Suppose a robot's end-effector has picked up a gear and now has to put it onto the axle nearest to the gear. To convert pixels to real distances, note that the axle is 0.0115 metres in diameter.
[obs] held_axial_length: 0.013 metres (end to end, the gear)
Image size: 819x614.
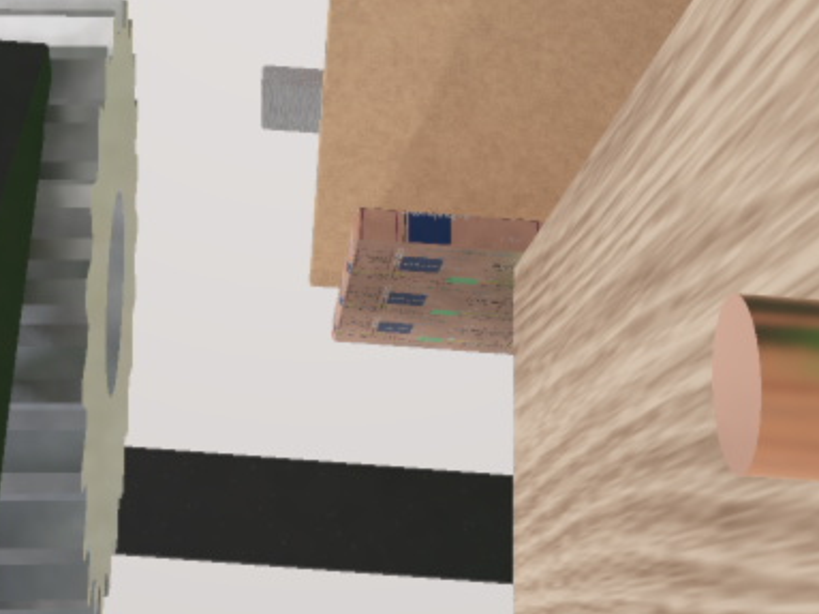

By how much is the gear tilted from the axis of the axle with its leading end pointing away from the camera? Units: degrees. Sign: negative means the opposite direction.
2

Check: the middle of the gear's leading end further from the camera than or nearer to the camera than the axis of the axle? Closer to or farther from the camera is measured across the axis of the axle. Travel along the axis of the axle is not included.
further

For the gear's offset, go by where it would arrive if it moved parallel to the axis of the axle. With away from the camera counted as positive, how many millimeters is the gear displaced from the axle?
3.0 mm

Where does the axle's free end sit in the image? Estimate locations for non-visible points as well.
(735, 382)

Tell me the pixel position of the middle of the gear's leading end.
(115, 291)

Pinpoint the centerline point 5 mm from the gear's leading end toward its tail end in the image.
(43, 291)

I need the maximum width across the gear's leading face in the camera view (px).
561 px

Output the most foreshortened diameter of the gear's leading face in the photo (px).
44 px

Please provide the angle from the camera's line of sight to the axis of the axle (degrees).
74°

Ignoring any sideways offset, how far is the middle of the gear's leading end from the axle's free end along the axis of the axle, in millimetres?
42.6 mm

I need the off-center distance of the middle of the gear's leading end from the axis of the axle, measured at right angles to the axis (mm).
4.2 mm
